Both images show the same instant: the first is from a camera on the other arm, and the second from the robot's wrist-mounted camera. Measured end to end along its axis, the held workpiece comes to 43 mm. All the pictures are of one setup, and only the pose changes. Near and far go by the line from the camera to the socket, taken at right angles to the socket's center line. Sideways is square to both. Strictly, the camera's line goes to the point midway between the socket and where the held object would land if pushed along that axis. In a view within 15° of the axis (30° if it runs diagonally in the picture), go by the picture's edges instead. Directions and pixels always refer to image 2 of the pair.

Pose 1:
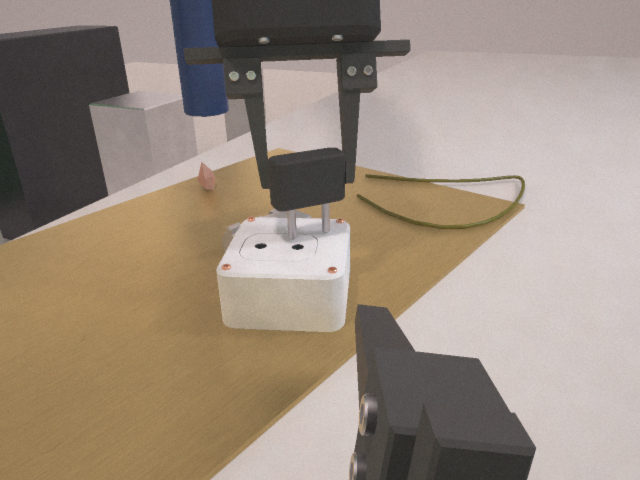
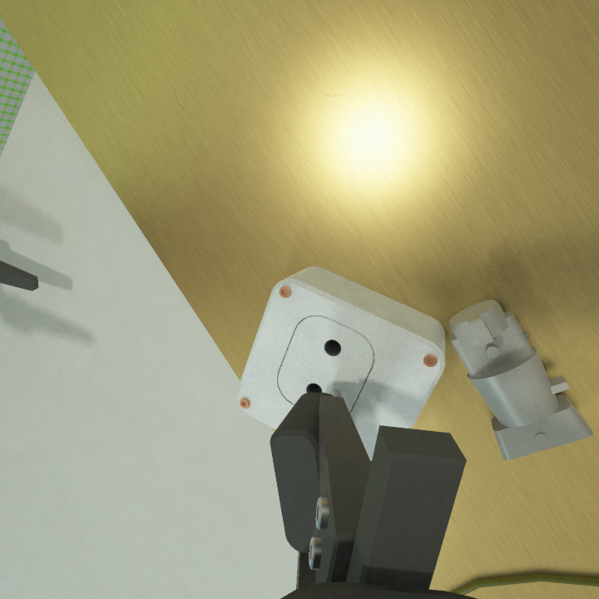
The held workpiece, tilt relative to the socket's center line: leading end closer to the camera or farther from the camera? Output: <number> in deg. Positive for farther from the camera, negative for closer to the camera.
0
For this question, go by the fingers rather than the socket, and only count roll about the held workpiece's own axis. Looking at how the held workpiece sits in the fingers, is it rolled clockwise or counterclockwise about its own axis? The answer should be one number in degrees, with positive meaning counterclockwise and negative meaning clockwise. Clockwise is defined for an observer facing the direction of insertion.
16
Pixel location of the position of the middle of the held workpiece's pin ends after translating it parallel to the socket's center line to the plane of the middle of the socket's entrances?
(339, 416)
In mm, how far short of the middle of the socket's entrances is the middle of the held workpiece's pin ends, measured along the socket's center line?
1.0 mm

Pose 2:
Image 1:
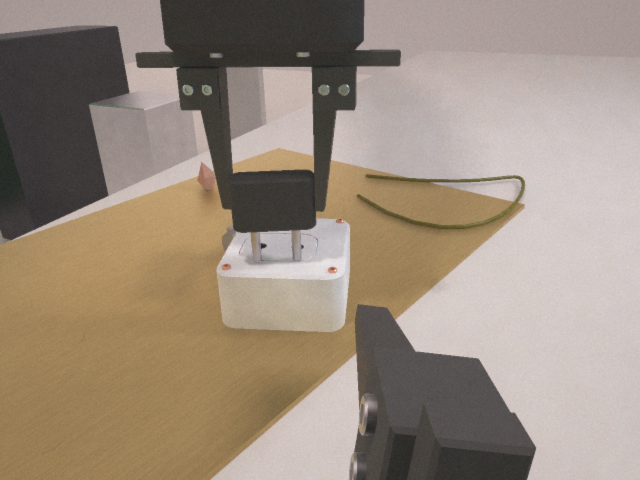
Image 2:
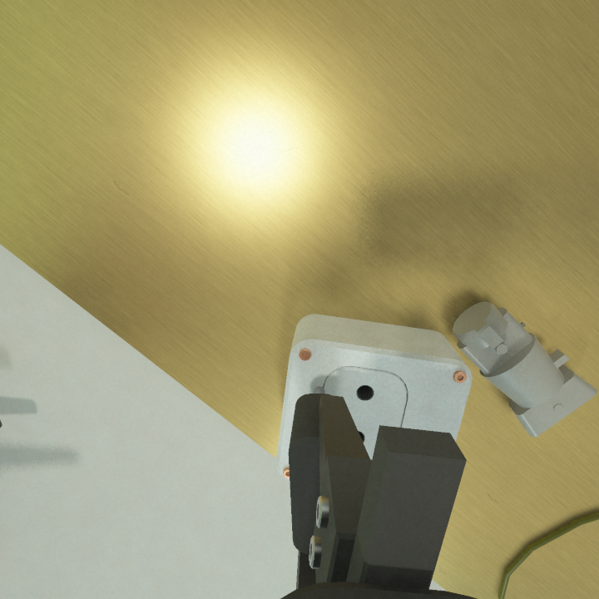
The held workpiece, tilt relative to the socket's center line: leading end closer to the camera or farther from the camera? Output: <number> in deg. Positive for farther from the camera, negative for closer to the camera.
0
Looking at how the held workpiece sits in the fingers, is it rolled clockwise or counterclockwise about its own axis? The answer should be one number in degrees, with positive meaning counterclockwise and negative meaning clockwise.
10
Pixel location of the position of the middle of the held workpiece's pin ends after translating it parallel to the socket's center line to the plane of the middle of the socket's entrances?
(319, 413)
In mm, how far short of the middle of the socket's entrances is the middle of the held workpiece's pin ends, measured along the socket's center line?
0.1 mm

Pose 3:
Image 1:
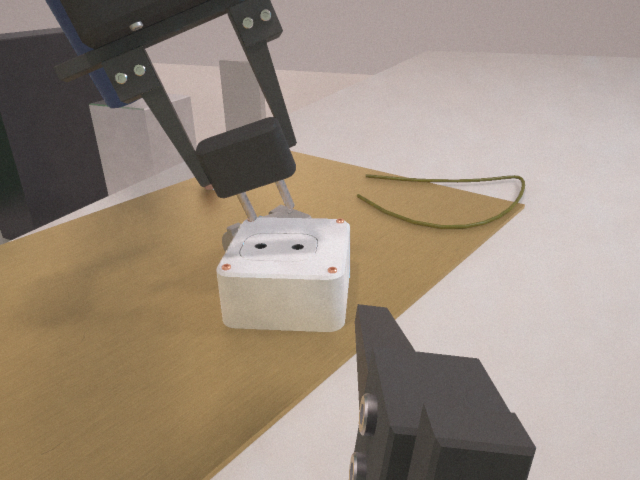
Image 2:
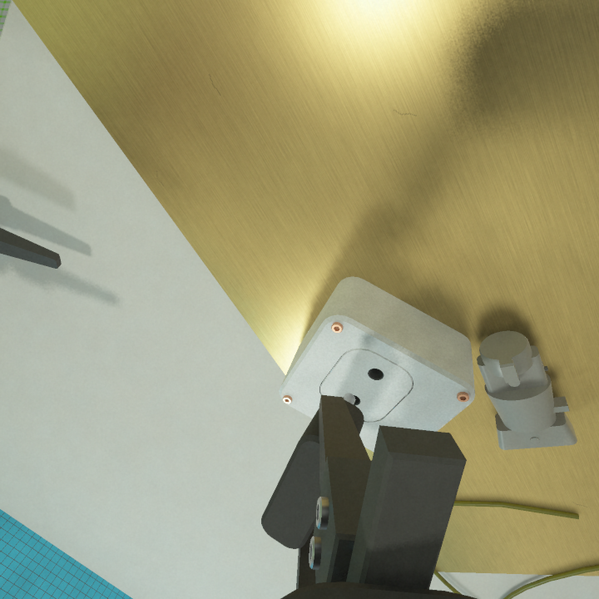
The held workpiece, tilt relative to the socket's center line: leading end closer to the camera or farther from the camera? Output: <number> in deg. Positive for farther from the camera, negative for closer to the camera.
19
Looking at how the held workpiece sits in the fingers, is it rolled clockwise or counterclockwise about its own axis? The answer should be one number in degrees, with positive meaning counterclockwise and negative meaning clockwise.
-15
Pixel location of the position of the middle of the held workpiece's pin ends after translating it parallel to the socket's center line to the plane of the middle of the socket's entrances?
(349, 377)
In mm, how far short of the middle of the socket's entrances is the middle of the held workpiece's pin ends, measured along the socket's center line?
21.4 mm

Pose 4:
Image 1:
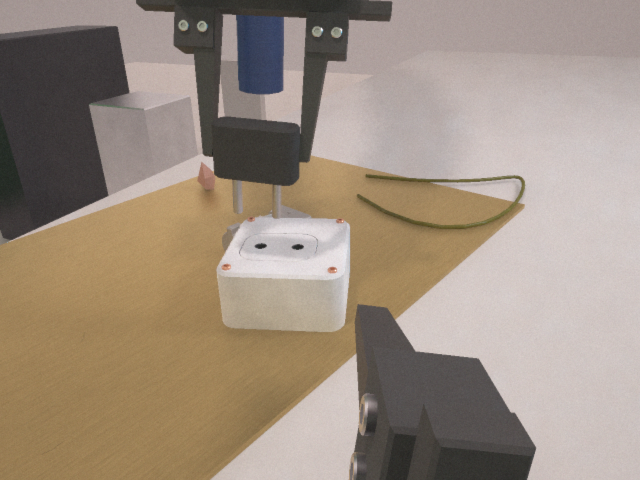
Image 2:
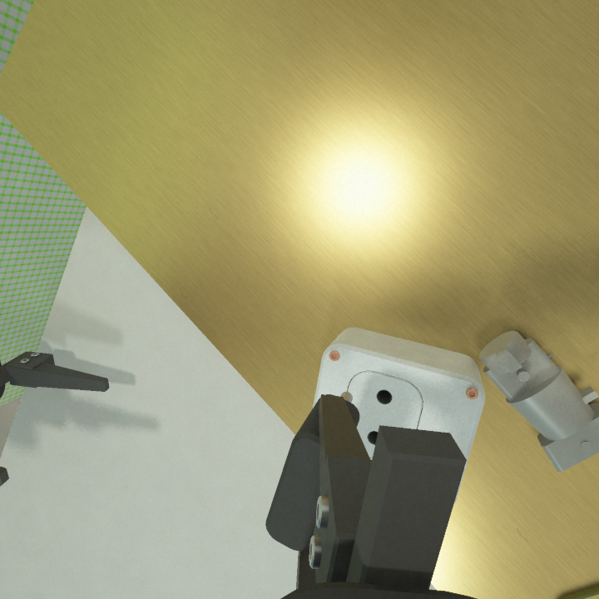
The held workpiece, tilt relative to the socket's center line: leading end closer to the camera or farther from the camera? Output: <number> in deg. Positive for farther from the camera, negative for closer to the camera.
-3
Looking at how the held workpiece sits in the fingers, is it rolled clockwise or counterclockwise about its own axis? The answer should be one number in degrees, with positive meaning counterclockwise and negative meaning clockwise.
-9
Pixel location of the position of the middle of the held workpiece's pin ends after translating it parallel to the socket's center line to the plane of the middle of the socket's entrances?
(352, 393)
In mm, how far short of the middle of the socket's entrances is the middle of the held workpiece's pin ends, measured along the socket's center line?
23.1 mm

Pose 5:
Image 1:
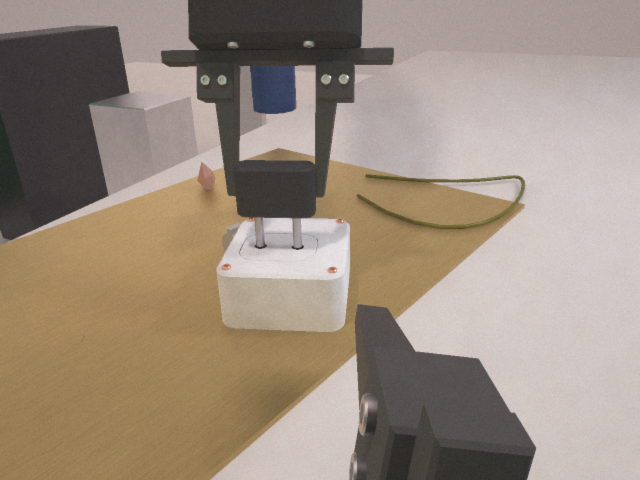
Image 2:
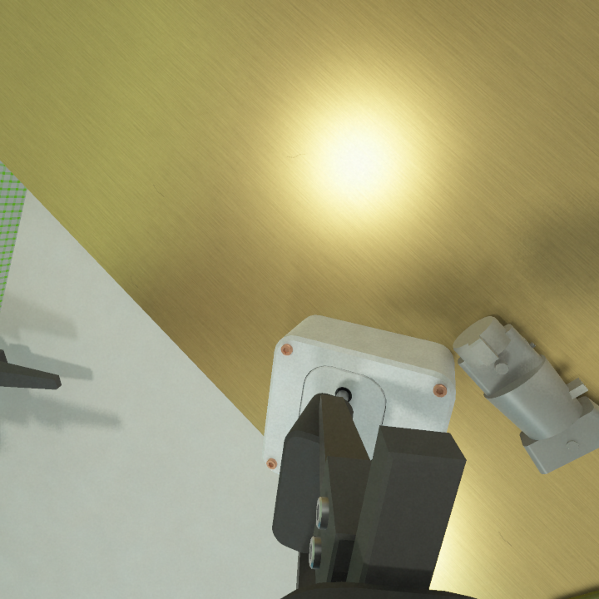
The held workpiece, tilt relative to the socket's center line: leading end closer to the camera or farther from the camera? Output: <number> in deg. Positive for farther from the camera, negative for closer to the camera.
0
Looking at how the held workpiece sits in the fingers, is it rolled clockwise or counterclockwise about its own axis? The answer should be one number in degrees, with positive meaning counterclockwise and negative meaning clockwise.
0
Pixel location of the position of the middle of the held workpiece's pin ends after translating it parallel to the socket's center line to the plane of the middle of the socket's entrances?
(339, 417)
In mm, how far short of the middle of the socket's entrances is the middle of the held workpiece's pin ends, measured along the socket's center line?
0.1 mm

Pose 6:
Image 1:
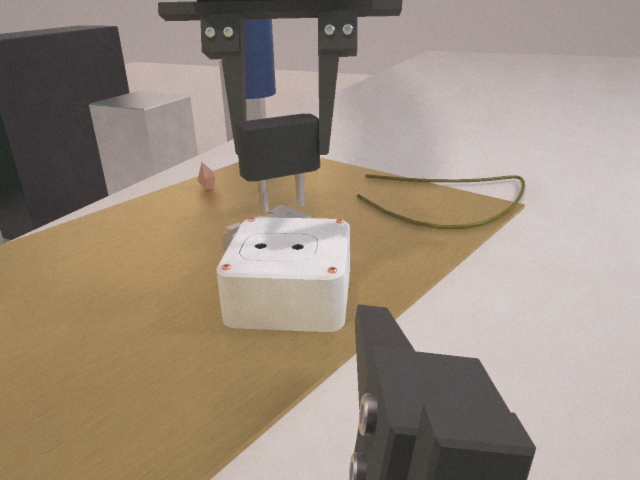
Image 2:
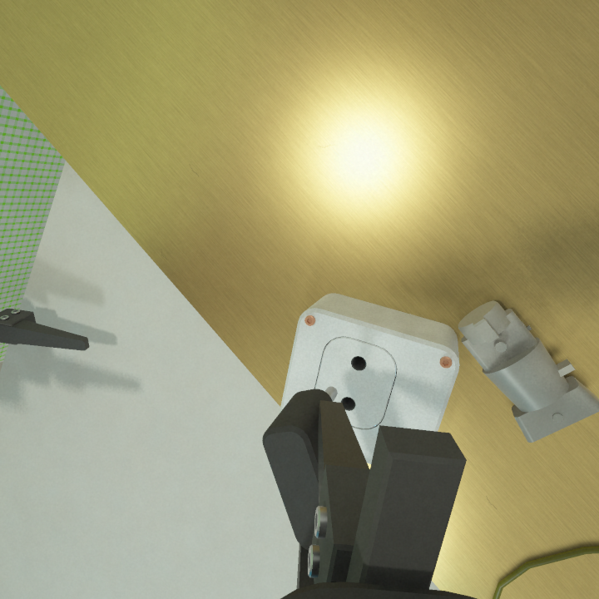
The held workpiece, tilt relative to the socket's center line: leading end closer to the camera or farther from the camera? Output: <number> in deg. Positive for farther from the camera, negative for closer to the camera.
0
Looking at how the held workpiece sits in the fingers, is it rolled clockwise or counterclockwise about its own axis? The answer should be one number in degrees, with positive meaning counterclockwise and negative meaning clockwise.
27
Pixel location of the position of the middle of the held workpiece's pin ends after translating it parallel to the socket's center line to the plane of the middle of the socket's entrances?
(352, 390)
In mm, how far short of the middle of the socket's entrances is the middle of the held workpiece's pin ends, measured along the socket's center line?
21.0 mm
